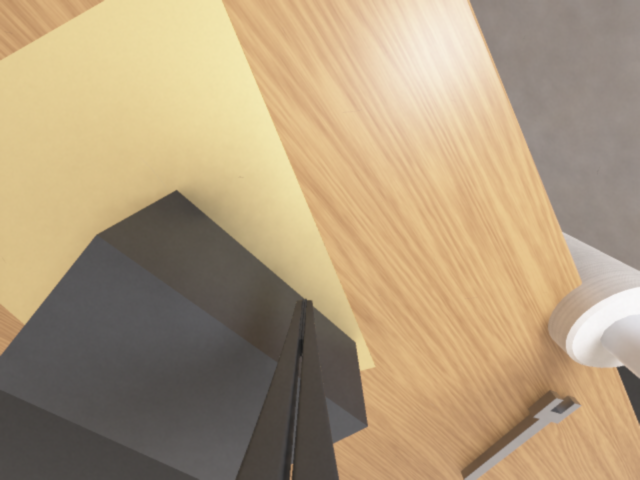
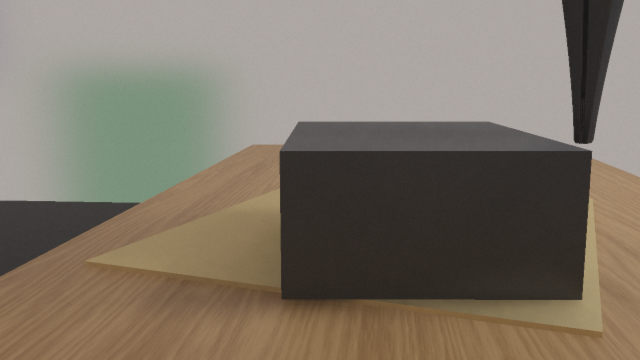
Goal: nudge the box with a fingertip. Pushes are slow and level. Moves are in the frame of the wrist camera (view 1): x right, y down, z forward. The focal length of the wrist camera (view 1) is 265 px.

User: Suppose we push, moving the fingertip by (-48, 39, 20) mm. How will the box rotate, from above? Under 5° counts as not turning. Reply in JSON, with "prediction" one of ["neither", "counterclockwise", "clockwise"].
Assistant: {"prediction": "neither"}

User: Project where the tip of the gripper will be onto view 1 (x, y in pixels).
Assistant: (230, 361)

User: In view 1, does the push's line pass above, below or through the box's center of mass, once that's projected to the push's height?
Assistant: Through it

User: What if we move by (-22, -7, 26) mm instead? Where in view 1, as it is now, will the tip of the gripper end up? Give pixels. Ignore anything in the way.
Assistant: (273, 285)

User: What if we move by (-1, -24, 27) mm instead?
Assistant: (306, 259)

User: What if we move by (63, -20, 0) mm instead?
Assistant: (418, 269)
